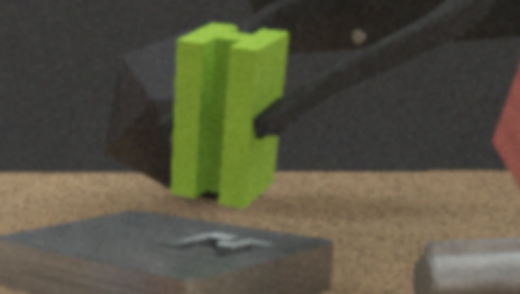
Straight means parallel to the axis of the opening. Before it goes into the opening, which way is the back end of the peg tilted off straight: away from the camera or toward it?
The back end is tilted 13° toward the camera.

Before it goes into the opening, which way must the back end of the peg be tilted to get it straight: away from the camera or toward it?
The back end must be tilted 13° away from the camera.

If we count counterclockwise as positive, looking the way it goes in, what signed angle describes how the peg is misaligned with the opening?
17°

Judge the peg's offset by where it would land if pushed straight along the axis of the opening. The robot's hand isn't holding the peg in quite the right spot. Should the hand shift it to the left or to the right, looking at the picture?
It should shift it to the left.

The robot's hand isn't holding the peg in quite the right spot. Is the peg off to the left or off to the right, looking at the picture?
It's off to the right.

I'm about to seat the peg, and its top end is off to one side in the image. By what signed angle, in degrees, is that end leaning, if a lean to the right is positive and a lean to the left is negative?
3°

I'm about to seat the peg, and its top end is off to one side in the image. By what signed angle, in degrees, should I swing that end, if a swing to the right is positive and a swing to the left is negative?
-3°

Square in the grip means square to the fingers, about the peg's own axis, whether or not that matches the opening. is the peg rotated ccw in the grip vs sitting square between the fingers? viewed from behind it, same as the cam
yes

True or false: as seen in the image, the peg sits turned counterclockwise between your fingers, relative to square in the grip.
True

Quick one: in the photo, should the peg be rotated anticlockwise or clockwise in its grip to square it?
It should be rotated clockwise in its grip.
